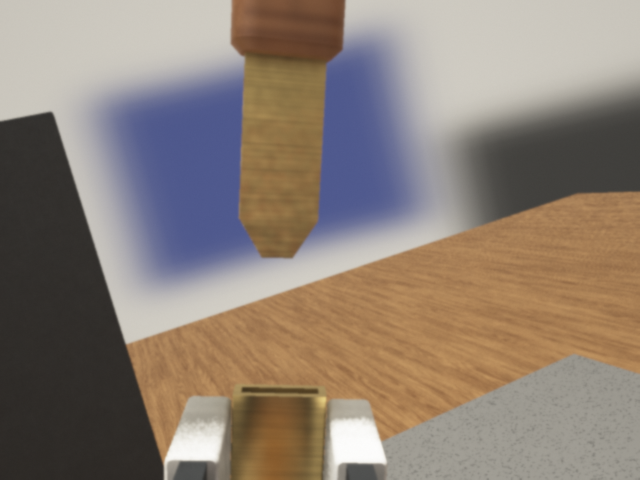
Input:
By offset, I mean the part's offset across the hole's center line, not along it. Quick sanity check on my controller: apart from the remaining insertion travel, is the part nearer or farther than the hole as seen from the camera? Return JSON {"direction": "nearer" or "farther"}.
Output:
{"direction": "nearer"}

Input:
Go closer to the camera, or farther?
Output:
Farther.

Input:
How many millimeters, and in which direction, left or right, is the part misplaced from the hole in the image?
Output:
1.7 mm, left

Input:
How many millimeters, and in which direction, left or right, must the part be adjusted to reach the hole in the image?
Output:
1.7 mm, right
